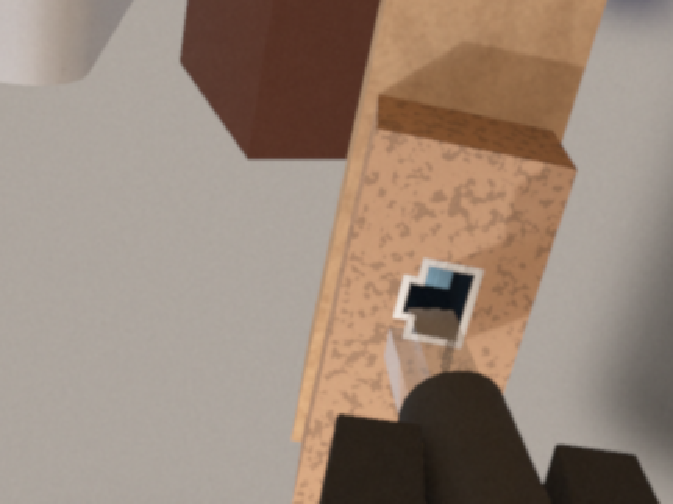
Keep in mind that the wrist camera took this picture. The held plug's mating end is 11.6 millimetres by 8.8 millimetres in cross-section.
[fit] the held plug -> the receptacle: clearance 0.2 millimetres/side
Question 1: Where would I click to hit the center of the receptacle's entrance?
(442, 304)

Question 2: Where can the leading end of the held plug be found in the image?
(423, 342)

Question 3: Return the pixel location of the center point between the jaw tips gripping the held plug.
(476, 481)

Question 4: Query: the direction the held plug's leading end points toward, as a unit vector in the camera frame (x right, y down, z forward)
[-0.17, -0.37, 0.91]

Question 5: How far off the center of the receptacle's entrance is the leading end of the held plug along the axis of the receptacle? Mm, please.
5 mm

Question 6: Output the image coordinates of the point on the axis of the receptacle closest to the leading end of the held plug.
(445, 325)

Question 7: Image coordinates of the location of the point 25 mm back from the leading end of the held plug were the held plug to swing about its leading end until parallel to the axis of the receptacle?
(432, 476)

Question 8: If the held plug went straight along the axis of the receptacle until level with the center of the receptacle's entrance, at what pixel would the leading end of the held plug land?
(421, 320)

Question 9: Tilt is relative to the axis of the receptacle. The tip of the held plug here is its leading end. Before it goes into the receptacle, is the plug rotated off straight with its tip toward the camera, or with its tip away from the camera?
It's rotated with its tip toward the camera.

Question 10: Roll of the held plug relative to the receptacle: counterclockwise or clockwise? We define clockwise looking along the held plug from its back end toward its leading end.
Counterclockwise

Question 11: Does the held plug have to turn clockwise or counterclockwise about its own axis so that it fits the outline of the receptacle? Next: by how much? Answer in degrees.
Clockwise, 3°

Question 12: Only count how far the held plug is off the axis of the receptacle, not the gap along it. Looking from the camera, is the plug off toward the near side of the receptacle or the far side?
Far side
